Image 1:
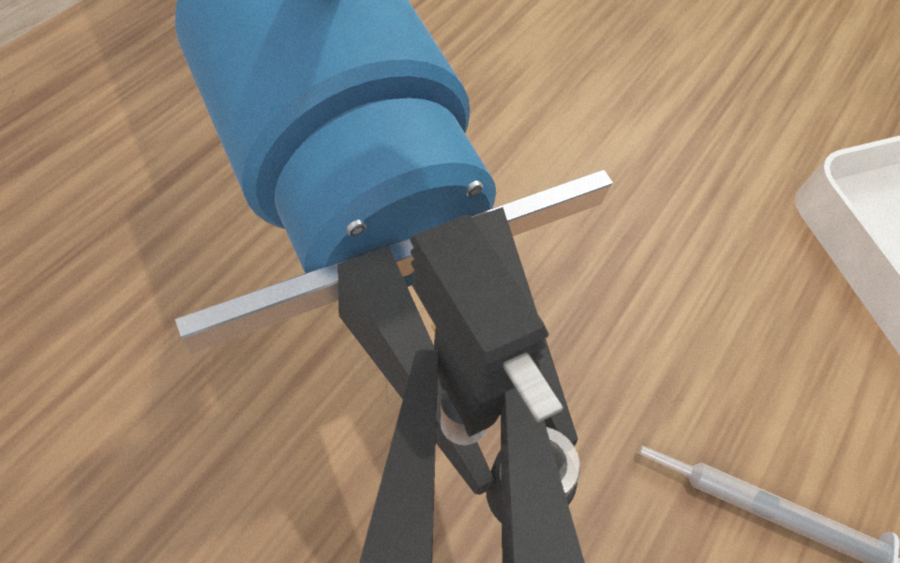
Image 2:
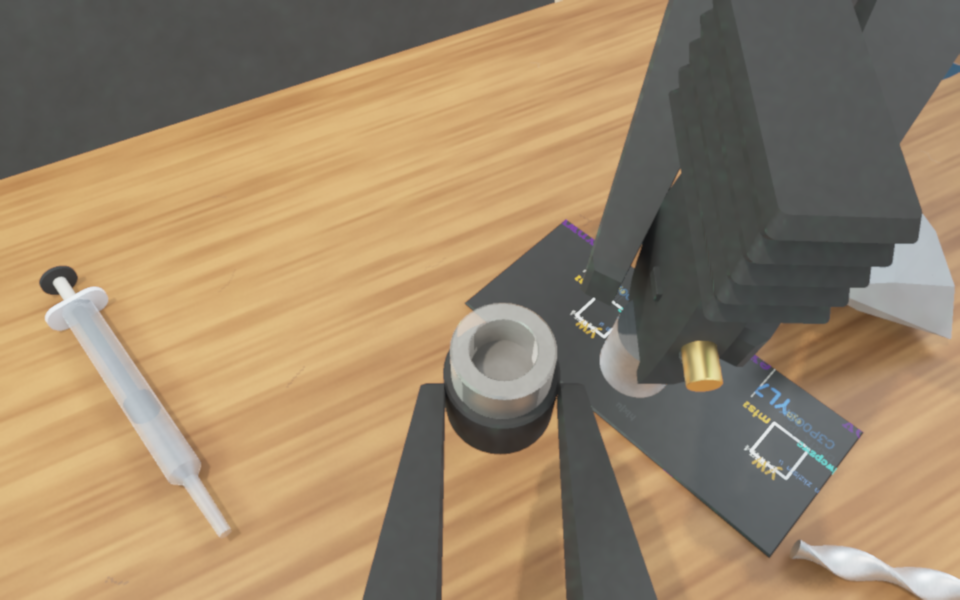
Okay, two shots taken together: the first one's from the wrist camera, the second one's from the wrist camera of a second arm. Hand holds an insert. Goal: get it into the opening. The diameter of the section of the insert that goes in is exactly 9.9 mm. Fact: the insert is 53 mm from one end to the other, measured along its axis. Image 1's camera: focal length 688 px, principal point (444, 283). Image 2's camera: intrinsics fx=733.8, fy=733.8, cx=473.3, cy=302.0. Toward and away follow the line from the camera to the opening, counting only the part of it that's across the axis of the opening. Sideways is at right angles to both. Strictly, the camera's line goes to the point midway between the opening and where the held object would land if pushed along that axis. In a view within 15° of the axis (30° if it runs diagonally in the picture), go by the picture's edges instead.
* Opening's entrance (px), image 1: (543, 461)
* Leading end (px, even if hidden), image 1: (463, 423)
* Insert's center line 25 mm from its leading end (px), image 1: (468, 368)
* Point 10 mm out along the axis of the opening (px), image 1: (552, 445)
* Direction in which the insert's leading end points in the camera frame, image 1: [-0.01, 0.57, 0.82]
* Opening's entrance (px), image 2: (503, 348)
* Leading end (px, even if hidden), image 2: (634, 364)
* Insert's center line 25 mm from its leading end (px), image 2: (692, 274)
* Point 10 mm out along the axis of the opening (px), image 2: (505, 319)
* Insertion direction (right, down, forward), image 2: [0.00, 0.49, 0.87]
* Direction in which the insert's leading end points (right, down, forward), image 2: [-0.05, 0.46, 0.89]
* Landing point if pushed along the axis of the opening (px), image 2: (614, 409)
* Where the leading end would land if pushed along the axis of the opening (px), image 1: (456, 451)

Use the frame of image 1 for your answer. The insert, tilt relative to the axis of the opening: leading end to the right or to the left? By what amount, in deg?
3.7° right

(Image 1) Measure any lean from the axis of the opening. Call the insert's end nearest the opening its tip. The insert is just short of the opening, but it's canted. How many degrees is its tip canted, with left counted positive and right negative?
-3.7°

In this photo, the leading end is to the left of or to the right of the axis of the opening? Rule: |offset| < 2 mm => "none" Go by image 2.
Right
